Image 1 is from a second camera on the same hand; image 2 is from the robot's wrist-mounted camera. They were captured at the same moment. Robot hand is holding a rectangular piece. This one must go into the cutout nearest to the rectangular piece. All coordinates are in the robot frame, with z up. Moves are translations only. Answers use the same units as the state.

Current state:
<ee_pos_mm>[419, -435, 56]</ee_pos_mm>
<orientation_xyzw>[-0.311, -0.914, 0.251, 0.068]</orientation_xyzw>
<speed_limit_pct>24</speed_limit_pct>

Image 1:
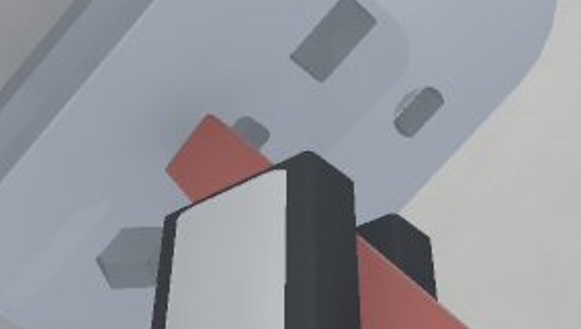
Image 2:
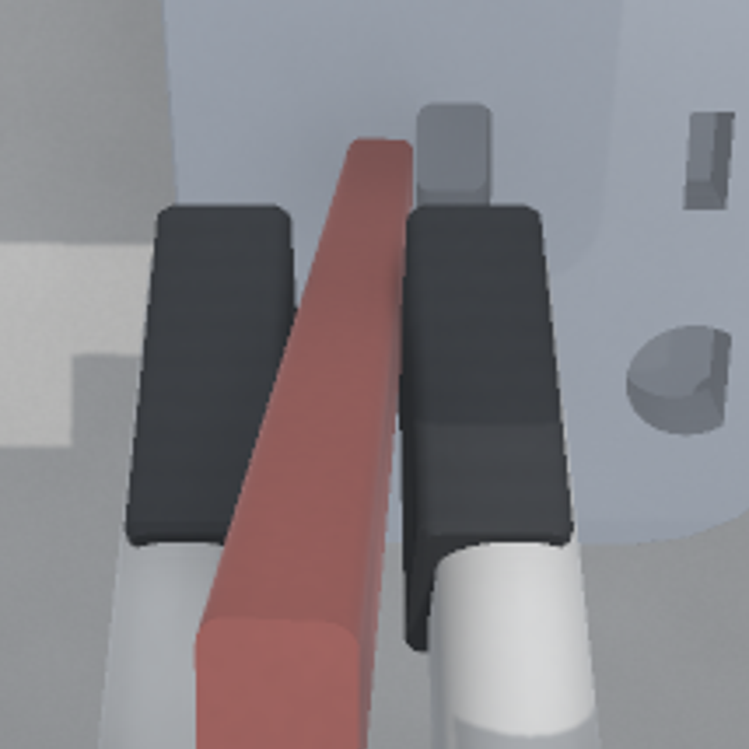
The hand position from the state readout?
[419, -435, 56]

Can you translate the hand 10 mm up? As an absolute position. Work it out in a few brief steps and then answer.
Now at [419, -435, 56]
Move by [0, 0, 10]
x: 419 + 0 = 419
y: -435 + 0 = -435
z: 56 + 10 = 66
Answer: [419, -435, 66]

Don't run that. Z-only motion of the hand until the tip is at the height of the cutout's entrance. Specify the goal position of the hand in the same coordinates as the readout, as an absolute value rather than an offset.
[419, -435, 53]
